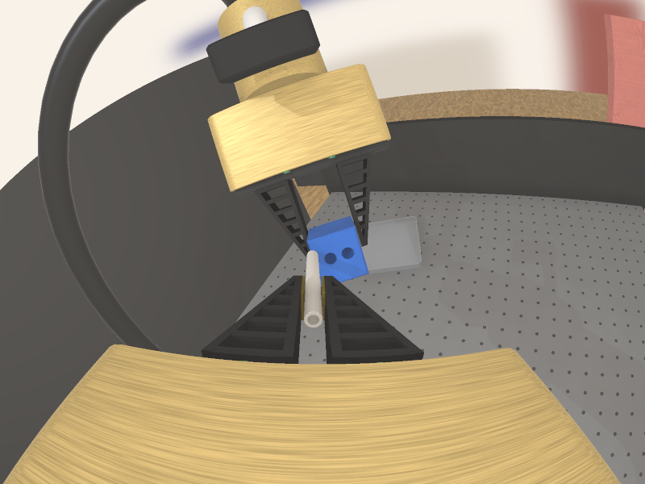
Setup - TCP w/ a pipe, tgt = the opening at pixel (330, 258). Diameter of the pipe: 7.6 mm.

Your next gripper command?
Swing the pipe's rear end 2 degrees to the far side, pivoting on its tip. Move the pipe 12.2 mm right and 3.0 mm to the far side. Then guide it straight in.
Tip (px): x=312, y=255
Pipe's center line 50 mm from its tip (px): x=312, y=284
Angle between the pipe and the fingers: 3 degrees
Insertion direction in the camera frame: [0.00, -0.29, 0.96]
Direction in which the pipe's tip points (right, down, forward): [-0.04, -0.25, 0.97]
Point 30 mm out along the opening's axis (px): x=331, y=276
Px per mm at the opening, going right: 1.5
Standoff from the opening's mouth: 2.2 mm
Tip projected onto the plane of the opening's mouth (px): x=312, y=254
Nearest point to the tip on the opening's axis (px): x=330, y=259
